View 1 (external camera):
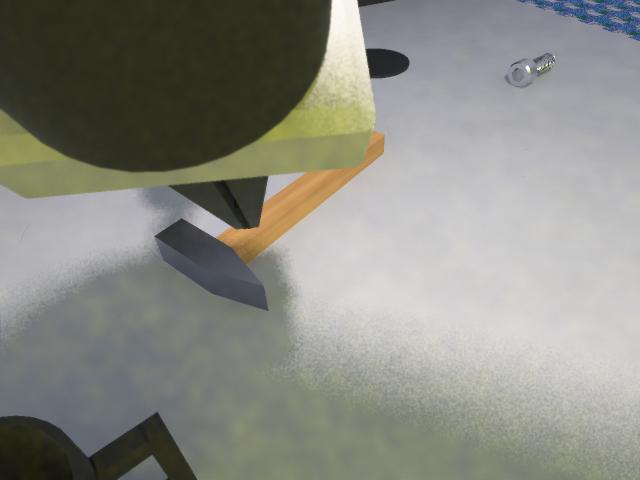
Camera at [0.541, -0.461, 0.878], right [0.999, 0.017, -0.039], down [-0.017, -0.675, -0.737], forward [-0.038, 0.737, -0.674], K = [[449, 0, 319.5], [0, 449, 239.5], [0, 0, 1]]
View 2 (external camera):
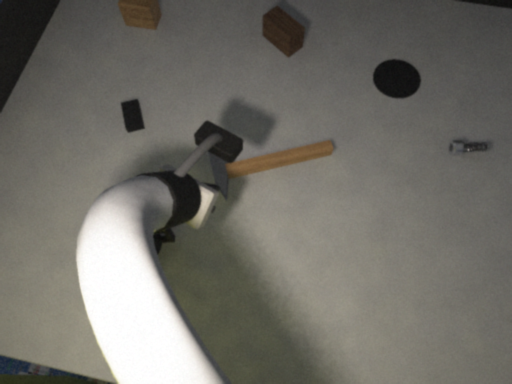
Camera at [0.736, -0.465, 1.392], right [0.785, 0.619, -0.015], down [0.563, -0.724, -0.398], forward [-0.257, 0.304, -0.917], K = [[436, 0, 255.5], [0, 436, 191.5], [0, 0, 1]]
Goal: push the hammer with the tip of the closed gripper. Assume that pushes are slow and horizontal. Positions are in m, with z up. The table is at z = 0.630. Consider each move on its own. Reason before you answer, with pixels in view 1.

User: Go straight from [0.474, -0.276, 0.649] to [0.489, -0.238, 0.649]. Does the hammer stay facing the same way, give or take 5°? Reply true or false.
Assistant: Center of mass: [221, 251]
Path: [235, 309] to [264, 266]
Looking along the push, its line passes 0.042 m right of the center of mass.
Pushing on the right turns it counterclockwise.
Answer: false

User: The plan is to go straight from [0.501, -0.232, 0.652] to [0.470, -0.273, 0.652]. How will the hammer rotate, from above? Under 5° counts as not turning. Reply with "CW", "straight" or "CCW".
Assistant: Center of mass: [221, 251]
Path: [281, 257] to [228, 302]
Looking along the push, its line passes 0.049 m left of the center of mass.
Pushing on the left turns it clockwise.
Answer: CW
